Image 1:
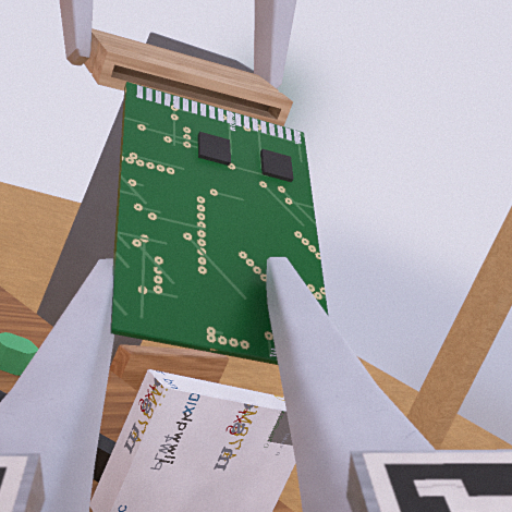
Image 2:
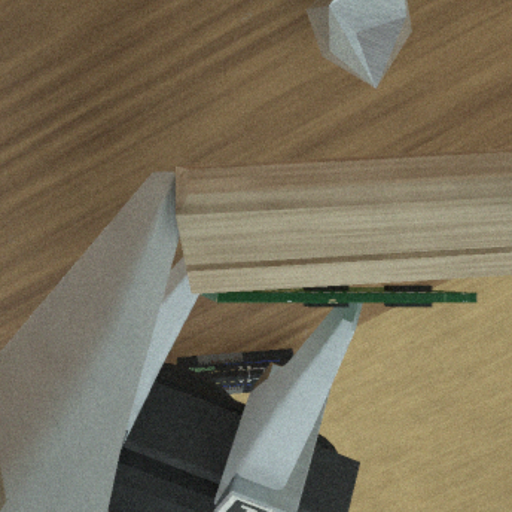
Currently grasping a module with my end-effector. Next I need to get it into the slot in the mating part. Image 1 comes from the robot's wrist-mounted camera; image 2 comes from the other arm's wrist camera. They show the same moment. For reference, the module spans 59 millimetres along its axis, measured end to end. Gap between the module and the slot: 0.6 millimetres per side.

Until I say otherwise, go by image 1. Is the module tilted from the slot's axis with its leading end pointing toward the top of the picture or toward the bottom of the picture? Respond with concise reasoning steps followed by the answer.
Leading end at (217, 109)
50 mm back along its center line: (225, 306)
If it were straight, that would be at (318, 210)
The difference has a component of 102.5 px toward the bottom of the picture
At about 5.15 px/mm, that's 102.5 / 5.15 = 19.9 mm
Its back end leans asin(19.9 / 50) = 23° that way, so its leading end points toward the top of the picture
Answer: Up

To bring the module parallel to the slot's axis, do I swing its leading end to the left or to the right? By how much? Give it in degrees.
Left, 15°

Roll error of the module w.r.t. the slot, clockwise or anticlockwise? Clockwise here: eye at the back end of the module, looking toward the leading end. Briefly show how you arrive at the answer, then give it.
Across its leading end, its midline runs from (126, 83) to (301, 134)
Matched to the slot, that would run from (127, 81) to (300, 136)
So it's rolled about 2° anticlockwise
Answer: Anticlockwise

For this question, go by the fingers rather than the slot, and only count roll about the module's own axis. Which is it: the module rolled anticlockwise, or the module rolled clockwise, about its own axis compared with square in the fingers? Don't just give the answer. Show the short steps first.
Across its leading end, its midline runs from (126, 83) to (301, 134)
Square in the fingers, that would run from (122, 111) to (312, 108)
So it's rolled about 22° clockwise
Answer: Clockwise
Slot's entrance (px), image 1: (200, 93)
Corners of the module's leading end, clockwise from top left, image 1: (127, 81), (303, 131), (299, 136), (125, 86)
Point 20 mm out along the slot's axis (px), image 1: (230, 123)
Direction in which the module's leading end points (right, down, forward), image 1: [0.00, -0.81, 0.59]
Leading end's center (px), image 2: (349, 297)
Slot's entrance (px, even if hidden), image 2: (352, 261)
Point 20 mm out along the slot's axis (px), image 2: (348, 319)
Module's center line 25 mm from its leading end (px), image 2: (323, 294)
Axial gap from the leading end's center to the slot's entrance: 11.7 mm
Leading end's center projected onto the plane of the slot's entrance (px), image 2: (352, 262)
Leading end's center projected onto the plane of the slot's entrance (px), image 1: (200, 93)

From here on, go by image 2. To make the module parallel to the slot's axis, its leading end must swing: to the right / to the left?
Left

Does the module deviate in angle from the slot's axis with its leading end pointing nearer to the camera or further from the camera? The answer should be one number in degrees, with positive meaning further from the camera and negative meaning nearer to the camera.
-27
